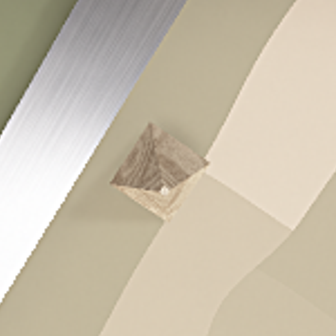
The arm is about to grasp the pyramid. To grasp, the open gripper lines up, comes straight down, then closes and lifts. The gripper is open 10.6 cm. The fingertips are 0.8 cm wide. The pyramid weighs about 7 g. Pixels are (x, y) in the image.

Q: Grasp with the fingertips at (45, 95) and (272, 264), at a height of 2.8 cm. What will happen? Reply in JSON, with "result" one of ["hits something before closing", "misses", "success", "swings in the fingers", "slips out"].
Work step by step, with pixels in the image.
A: Way in: clear.
The fingers overlap it by 0.8 cm from their tips.
Width at the pads: 0.8 cm
Once gripped, the pads press on it about 20° from head-on.
Weight: about 7 g
Center of mass: (161, 178), 0.1 cm horizontally from the middle of where it's gripped
The pads can hold that.
Answer: {"result": "success"}
